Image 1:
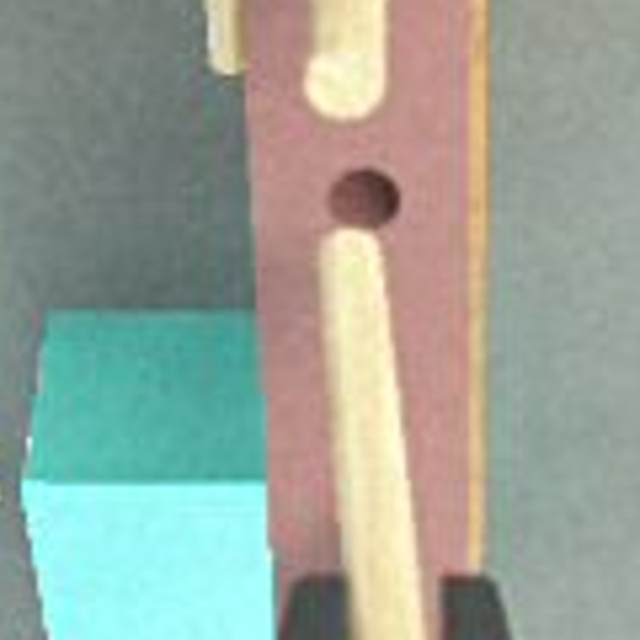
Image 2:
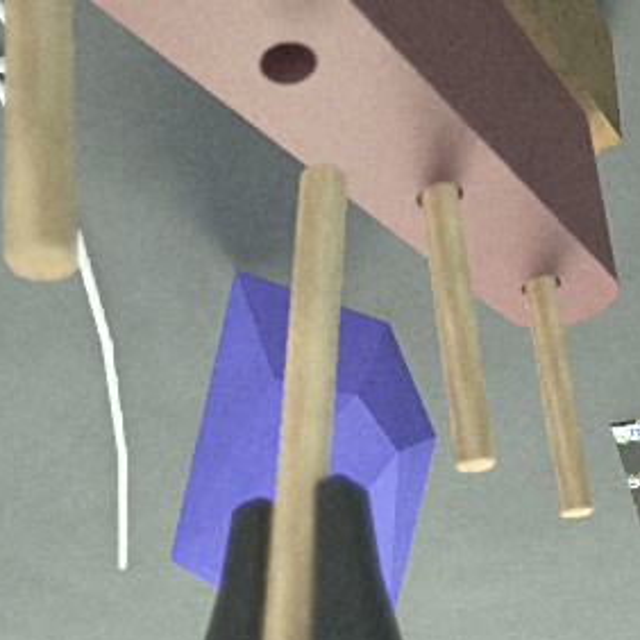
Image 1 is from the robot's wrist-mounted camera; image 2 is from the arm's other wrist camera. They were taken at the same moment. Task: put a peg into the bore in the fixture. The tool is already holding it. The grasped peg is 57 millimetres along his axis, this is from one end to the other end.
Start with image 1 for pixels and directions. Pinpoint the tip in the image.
[348, 251]
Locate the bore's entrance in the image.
[364, 199]
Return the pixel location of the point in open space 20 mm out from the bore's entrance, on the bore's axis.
[359, 351]
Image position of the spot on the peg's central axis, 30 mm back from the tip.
[380, 565]
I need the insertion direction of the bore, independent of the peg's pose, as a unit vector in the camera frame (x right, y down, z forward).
[0.01, -0.48, 0.88]
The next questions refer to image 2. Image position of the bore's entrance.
[288, 63]
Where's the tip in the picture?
[323, 177]
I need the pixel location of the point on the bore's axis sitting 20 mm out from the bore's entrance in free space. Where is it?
[305, 244]
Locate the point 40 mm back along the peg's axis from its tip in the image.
[296, 576]
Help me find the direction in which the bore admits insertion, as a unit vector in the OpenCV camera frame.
[-0.09, -0.96, 0.25]
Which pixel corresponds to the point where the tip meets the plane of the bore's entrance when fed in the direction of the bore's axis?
[313, 75]
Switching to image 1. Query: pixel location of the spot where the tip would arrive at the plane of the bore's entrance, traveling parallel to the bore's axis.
[352, 167]
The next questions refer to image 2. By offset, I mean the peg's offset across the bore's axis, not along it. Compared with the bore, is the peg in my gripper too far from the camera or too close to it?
It's too far from the camera.
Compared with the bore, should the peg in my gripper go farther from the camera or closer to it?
It should go closer to the camera.
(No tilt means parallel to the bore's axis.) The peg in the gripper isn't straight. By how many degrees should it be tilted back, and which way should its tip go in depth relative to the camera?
3°, tip toward the camera
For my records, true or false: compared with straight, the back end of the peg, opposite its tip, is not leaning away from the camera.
True
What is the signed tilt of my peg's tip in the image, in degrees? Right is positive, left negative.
8°
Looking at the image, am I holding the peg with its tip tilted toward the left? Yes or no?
No
